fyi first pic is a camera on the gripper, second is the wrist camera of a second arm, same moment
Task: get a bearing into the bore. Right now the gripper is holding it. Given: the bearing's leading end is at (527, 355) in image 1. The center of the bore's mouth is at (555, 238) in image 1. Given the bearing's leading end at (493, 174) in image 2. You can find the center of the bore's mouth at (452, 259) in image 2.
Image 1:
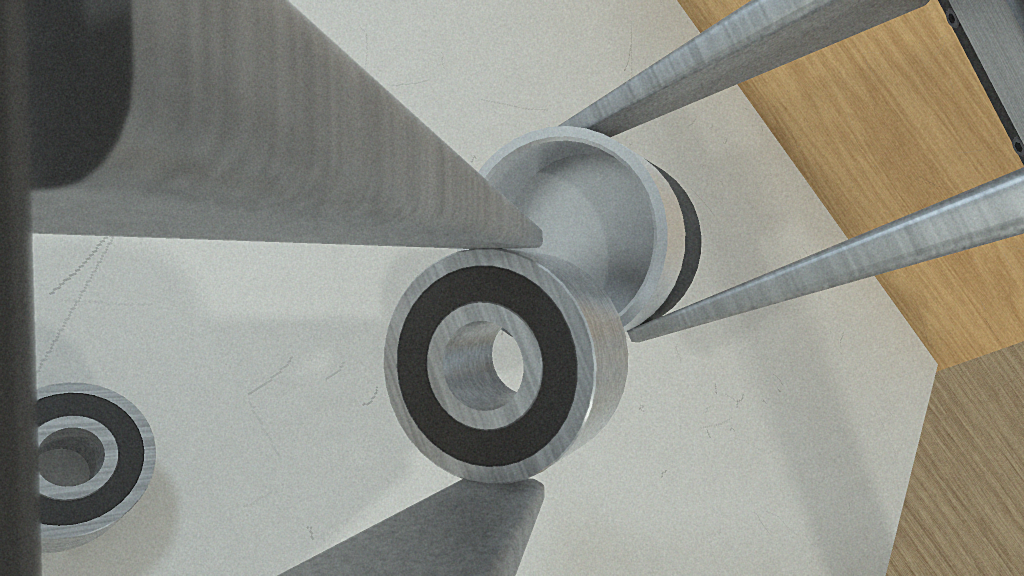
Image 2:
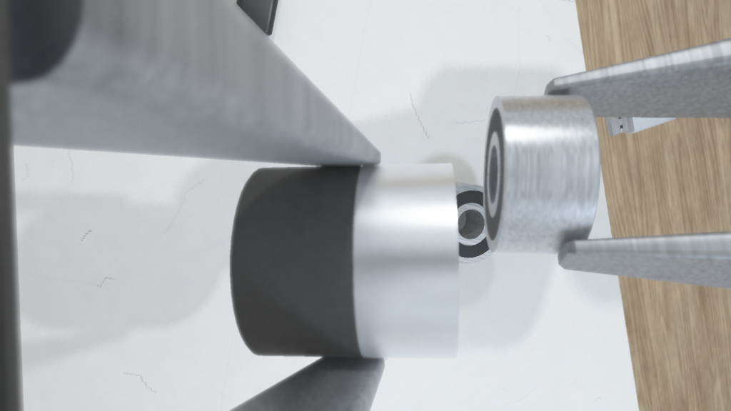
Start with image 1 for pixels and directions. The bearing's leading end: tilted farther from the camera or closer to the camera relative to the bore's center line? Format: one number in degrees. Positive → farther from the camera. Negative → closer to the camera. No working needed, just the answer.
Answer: -1

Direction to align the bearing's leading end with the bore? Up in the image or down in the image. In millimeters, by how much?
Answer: Up, 22 mm

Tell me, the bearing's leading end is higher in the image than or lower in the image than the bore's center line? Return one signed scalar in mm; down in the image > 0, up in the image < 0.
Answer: 22

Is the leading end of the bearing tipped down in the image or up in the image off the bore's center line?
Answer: Down

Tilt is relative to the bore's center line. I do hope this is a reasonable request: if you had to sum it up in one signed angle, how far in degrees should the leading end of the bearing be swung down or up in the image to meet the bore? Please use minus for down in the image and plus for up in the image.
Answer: +2°

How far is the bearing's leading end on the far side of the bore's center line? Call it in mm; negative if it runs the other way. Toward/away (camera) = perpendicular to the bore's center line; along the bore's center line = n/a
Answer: 5
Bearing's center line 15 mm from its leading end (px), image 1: (492, 363)
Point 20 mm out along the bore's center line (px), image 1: (517, 234)
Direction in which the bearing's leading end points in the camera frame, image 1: [0.41, 0.00, 0.91]
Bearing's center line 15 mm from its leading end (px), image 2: (555, 175)
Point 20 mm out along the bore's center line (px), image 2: (541, 258)
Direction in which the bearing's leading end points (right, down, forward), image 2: [-0.99, -0.02, 0.10]
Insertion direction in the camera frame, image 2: [-0.99, 0.02, 0.11]
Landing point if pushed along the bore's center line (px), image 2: (448, 175)
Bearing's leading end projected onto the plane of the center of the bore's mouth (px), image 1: (547, 349)
